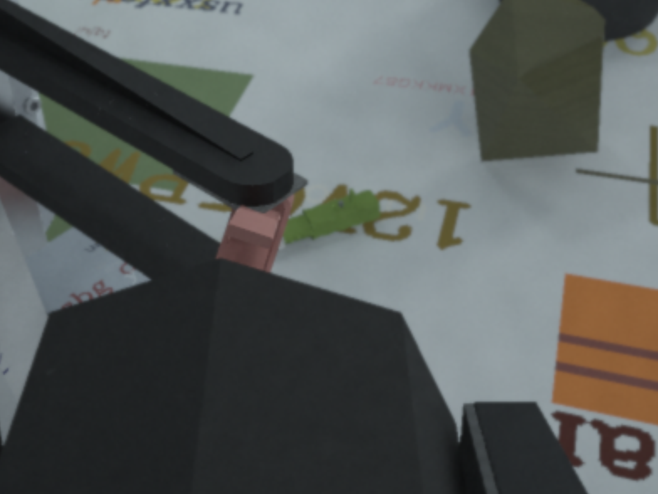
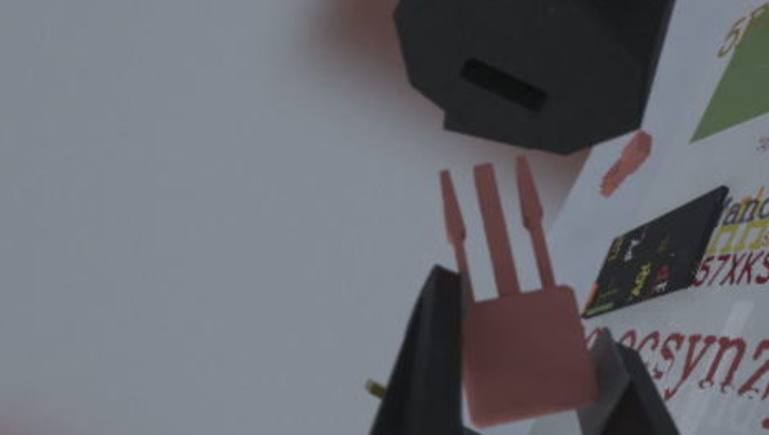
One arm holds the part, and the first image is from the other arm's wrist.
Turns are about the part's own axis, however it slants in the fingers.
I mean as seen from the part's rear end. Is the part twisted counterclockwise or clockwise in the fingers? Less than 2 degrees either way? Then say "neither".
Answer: counterclockwise
